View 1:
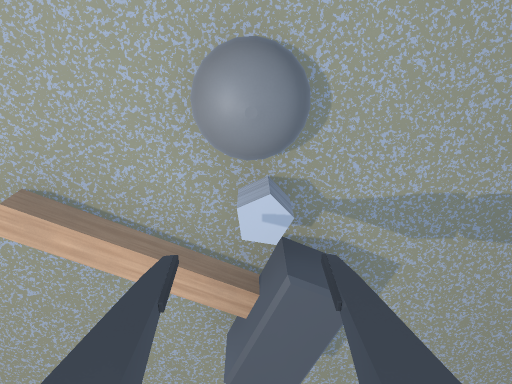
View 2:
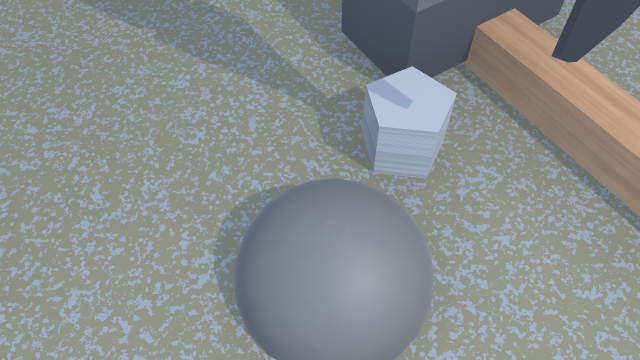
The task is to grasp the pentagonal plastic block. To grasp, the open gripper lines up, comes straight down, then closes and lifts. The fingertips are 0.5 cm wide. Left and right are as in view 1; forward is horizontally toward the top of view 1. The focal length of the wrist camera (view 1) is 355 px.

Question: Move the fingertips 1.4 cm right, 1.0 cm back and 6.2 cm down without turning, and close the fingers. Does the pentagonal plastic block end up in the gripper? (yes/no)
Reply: yes

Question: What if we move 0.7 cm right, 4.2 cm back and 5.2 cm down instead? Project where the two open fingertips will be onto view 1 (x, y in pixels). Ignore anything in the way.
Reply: (211, 267) and (312, 266)

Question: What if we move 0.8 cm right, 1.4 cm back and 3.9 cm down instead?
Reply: (207, 238) and (320, 238)

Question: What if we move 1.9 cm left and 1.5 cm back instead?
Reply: (141, 287) and (278, 285)

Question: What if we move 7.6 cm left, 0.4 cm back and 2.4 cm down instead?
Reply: (38, 238) and (163, 237)
